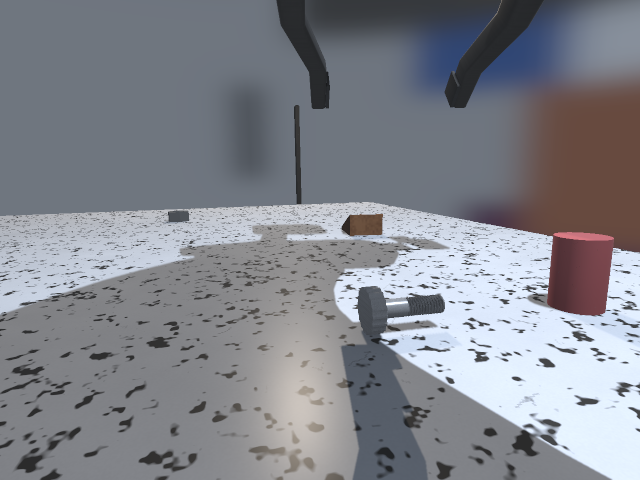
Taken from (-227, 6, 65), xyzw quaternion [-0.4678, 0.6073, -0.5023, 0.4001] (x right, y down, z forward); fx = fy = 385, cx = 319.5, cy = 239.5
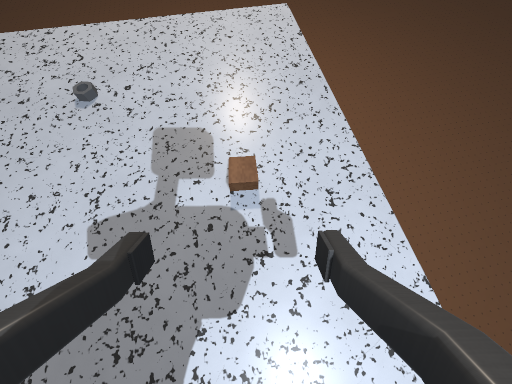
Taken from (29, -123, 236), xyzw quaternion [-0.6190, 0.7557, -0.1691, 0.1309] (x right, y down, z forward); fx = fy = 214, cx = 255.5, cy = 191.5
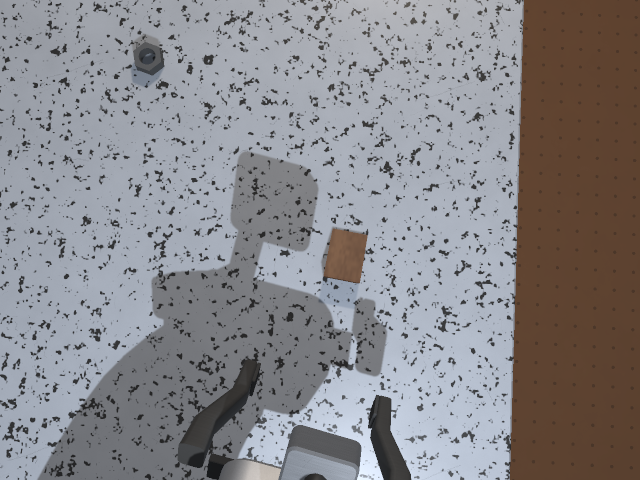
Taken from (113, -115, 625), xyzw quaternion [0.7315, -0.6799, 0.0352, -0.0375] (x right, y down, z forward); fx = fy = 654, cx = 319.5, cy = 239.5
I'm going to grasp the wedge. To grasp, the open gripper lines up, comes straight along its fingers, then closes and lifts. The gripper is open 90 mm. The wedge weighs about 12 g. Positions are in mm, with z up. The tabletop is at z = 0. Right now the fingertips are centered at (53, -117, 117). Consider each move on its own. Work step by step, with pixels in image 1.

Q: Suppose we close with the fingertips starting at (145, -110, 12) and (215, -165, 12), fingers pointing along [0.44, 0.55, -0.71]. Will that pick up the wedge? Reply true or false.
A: Open fingertips: (342, 223) and (368, 214)
Their height above the table: 12 mm
Way in: clear.
The fingers overlap it by 22 mm from their tips.
They meet a corner or a slope.
That's too steep for friction to hold.
Answer: false

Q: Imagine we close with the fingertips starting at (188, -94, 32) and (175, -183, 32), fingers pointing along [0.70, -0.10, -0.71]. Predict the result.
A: Open fingertips: (316, 202) and (396, 200)
Their height above the table: 32 mm
Way in: clear.
Between the pads: nothing. They close 17 mm to the side of it.
Answer: The fingers miss it, and close on air.
